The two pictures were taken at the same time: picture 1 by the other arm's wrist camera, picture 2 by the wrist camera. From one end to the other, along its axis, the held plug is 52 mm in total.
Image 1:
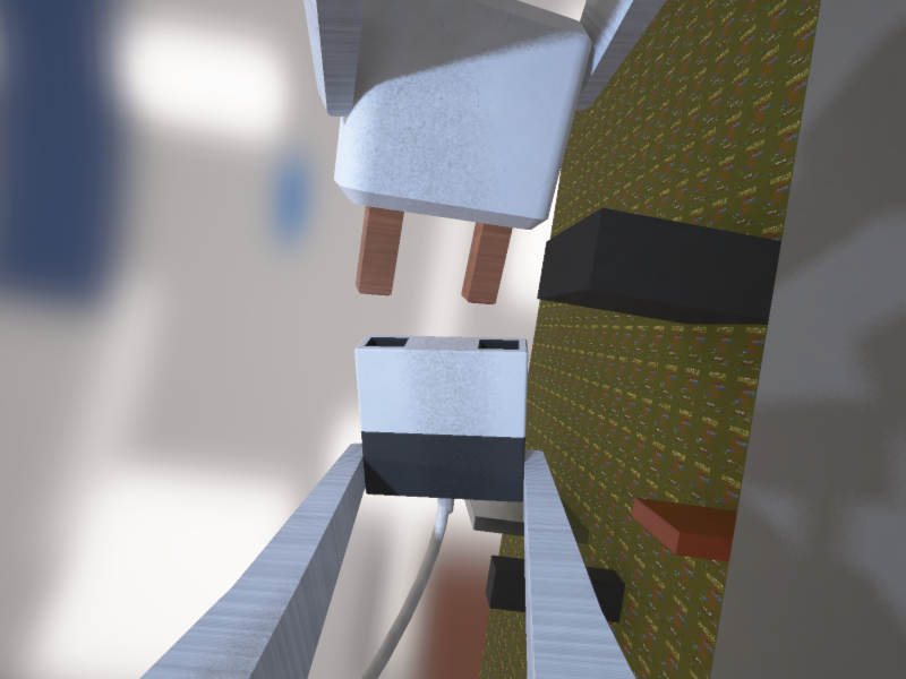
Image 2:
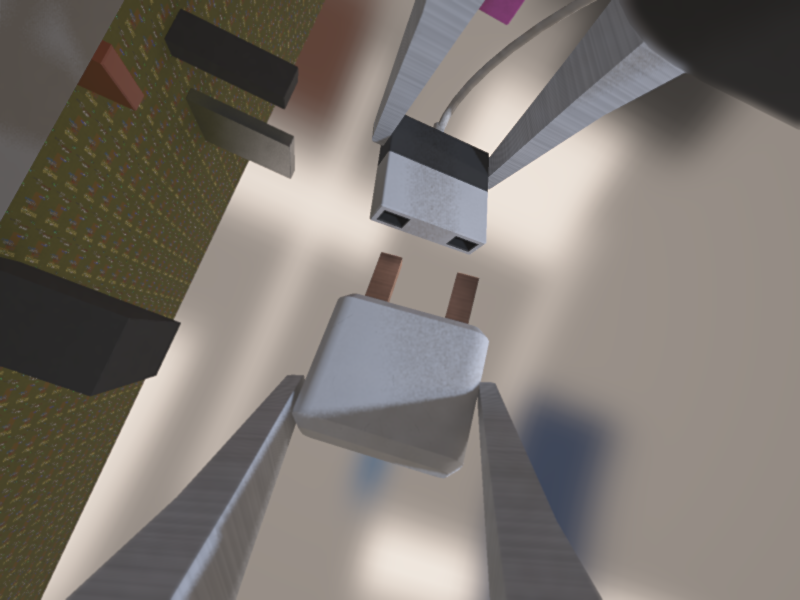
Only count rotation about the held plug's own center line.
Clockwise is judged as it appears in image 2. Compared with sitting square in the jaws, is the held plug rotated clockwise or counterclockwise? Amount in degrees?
7 deg clockwise
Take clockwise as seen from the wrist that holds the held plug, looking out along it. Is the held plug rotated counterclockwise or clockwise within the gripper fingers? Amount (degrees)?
7 deg clockwise
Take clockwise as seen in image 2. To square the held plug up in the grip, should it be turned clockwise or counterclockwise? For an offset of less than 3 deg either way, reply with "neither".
counterclockwise
